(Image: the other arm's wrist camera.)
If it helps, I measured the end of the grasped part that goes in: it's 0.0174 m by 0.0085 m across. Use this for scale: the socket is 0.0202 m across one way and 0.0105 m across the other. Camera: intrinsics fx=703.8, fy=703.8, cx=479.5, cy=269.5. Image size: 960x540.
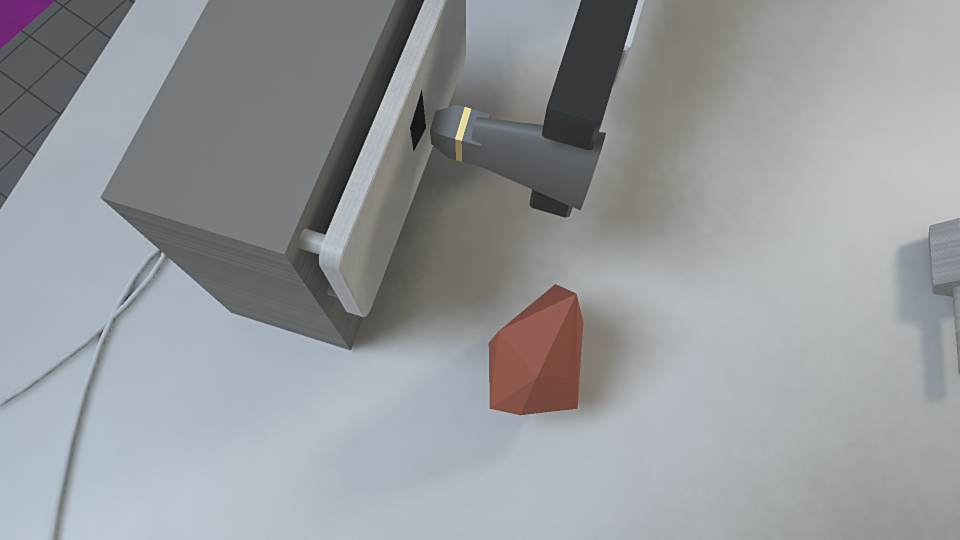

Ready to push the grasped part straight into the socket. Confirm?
Yes. It's lined up and straight, so slide it straight in.
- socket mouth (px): (418, 124)
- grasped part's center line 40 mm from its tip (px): (571, 168)
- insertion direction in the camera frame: [-0.95, -0.29, 0.09]
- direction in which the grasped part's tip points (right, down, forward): [-0.95, -0.29, 0.09]
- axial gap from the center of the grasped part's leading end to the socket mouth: 4.5 mm
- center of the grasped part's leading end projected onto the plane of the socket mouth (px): (418, 125)
